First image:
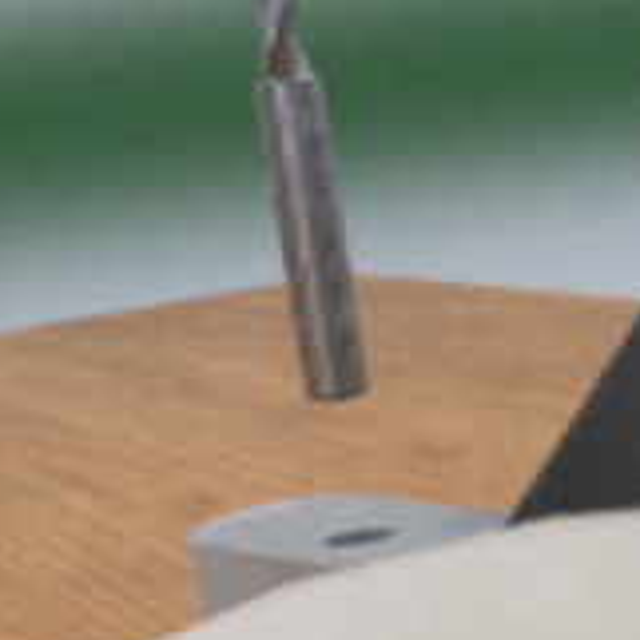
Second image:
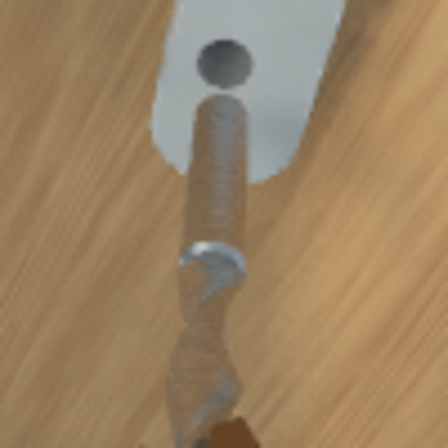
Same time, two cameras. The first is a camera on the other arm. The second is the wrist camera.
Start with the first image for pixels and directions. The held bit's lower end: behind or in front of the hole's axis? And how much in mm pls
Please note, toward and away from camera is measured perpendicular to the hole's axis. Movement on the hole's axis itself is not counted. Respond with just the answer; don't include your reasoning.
0.0 mm
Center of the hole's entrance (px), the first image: (360,536)
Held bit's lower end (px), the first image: (338,398)
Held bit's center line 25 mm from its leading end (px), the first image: (311,230)
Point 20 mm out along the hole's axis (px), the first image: (339,405)
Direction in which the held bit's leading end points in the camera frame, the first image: [0.12, 0.98, 0.17]
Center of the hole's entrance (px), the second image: (224,65)
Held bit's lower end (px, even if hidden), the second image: (221,115)
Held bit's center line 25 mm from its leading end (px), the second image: (217,189)
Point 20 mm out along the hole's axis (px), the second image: (221,112)
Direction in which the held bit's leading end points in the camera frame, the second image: [0.00, -0.35, 0.94]
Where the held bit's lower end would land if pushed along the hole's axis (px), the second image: (224,65)
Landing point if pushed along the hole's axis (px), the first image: (360,536)
